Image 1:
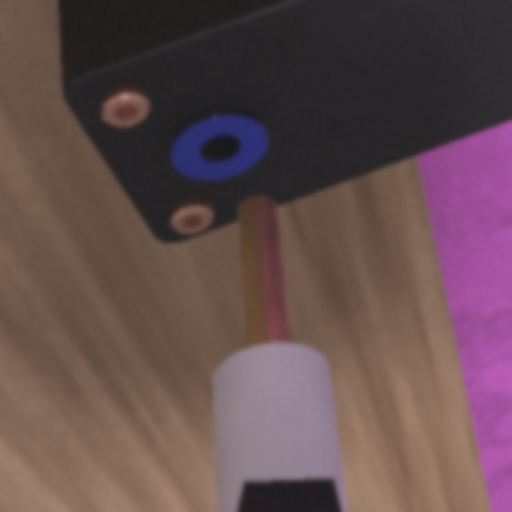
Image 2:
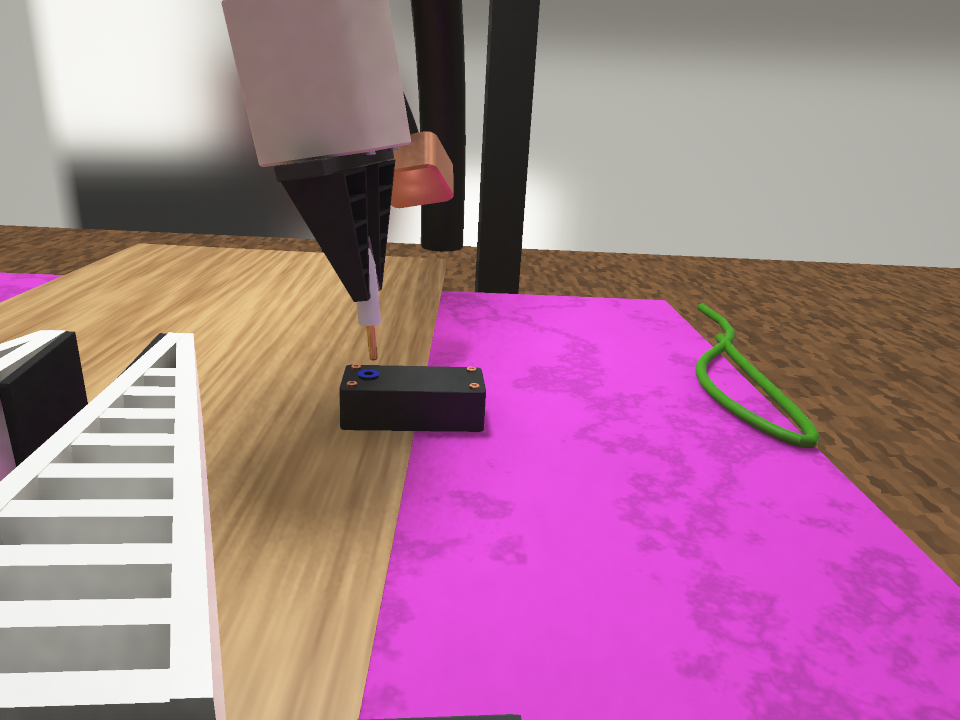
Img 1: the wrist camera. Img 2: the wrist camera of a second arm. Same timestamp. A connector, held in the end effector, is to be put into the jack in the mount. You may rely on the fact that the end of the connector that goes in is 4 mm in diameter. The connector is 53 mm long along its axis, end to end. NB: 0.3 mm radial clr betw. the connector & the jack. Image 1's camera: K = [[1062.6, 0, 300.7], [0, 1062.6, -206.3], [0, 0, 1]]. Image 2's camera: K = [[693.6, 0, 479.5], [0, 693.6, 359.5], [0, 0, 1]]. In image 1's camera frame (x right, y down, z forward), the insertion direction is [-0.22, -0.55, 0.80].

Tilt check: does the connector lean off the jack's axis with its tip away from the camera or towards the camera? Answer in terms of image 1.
Away
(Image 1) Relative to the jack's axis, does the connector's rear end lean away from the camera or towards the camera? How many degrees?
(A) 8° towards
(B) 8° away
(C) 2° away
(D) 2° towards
D
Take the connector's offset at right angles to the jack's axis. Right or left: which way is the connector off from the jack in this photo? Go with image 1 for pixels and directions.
It's off to the right.
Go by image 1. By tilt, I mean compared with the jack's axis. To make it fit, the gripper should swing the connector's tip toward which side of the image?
Left
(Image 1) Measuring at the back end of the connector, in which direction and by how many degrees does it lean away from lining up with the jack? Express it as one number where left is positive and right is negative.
+6°
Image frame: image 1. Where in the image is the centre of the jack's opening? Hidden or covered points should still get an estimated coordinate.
(220, 148)
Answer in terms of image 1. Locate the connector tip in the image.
(257, 203)
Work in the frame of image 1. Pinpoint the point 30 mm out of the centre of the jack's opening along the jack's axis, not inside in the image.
(275, 434)
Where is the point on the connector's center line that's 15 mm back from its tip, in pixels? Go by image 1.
(268, 343)
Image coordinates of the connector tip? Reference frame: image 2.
(373, 359)
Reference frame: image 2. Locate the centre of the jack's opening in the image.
(368, 373)
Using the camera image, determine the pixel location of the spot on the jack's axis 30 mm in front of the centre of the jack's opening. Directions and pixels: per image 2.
(368, 314)
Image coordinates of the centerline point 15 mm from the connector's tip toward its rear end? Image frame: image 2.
(370, 329)
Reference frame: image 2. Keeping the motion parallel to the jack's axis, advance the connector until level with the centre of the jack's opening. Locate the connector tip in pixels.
(373, 374)
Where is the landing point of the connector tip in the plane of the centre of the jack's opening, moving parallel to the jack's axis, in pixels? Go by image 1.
(244, 143)
